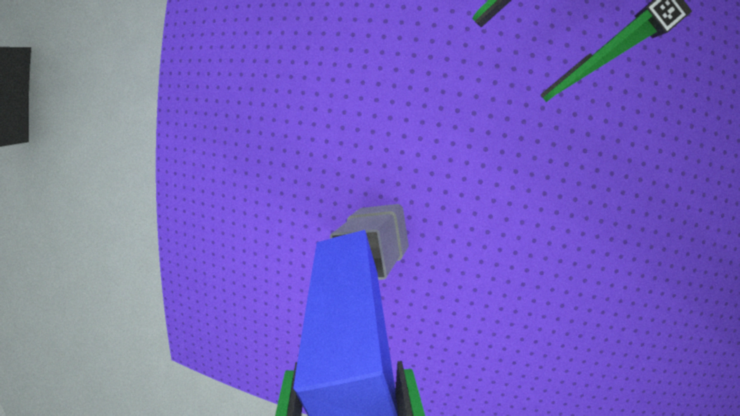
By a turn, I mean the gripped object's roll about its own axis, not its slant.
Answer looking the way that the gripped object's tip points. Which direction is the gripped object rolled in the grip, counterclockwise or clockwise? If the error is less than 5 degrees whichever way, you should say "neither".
counterclockwise
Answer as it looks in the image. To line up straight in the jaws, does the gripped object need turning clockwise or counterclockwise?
clockwise
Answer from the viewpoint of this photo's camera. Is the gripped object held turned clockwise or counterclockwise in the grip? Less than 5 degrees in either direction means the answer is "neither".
counterclockwise
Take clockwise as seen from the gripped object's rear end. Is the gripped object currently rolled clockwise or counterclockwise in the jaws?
counterclockwise
